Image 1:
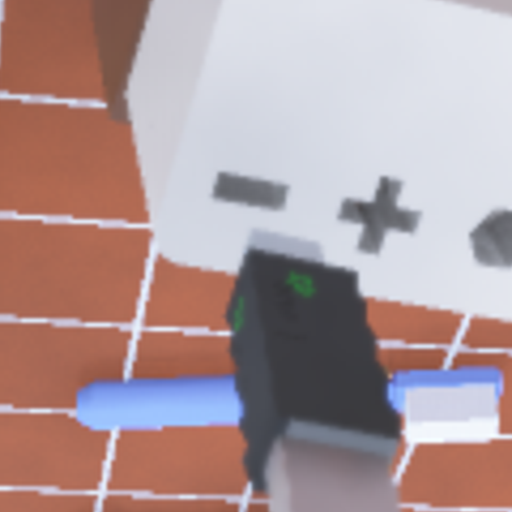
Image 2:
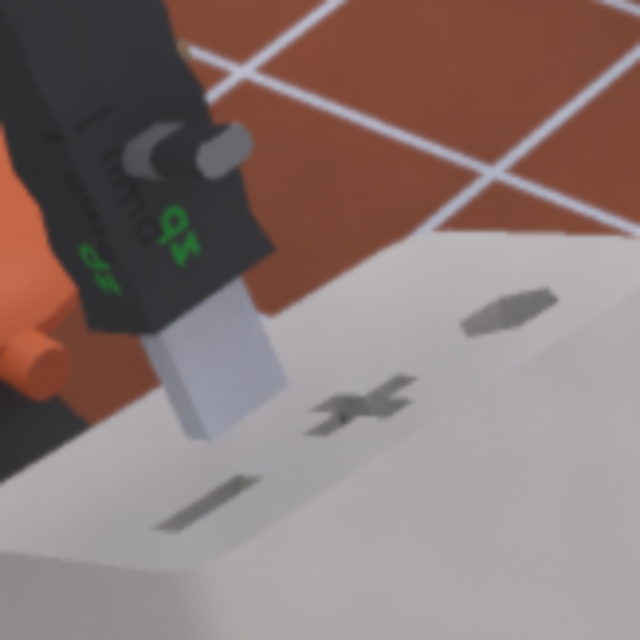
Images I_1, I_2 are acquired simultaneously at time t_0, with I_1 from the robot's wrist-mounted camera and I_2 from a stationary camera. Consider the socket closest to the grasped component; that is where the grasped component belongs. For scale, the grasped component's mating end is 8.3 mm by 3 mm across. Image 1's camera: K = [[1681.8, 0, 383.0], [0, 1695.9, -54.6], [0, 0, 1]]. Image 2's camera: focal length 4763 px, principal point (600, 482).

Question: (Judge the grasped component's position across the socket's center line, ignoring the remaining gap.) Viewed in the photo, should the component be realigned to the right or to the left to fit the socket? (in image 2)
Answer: Left

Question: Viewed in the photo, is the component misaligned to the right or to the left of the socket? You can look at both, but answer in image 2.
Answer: Right

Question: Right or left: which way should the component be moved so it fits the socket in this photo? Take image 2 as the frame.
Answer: left

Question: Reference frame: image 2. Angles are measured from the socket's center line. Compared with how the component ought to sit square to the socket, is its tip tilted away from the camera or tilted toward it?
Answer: Away from the camera

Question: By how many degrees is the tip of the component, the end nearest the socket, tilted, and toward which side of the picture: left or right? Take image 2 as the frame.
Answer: 3.2° to the right

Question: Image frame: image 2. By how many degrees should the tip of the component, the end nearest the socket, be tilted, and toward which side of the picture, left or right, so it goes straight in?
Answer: 3.2° to the left

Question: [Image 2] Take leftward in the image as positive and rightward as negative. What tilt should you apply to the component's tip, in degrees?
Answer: 3.2°
